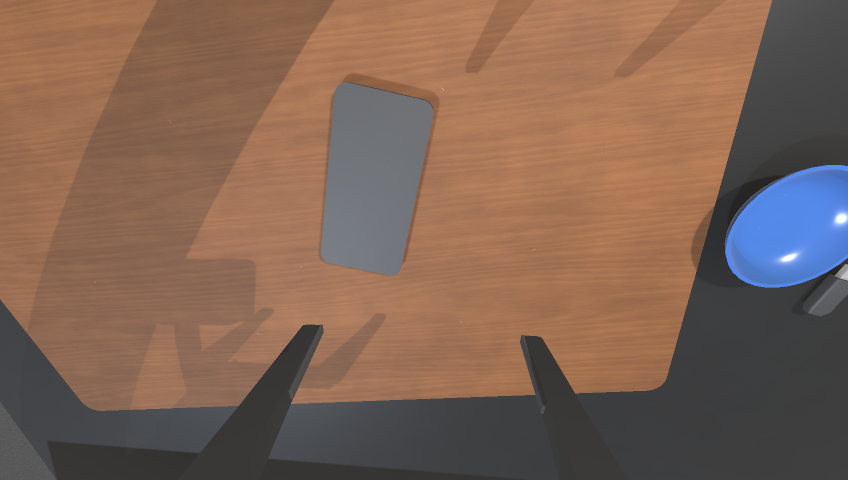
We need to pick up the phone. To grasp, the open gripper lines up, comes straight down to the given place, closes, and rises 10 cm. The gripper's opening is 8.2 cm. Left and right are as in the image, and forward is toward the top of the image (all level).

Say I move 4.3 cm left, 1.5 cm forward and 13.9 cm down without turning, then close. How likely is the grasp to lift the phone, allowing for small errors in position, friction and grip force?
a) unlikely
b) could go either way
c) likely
b

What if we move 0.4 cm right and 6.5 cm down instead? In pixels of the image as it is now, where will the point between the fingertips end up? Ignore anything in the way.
(433, 257)

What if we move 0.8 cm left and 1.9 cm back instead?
(403, 366)
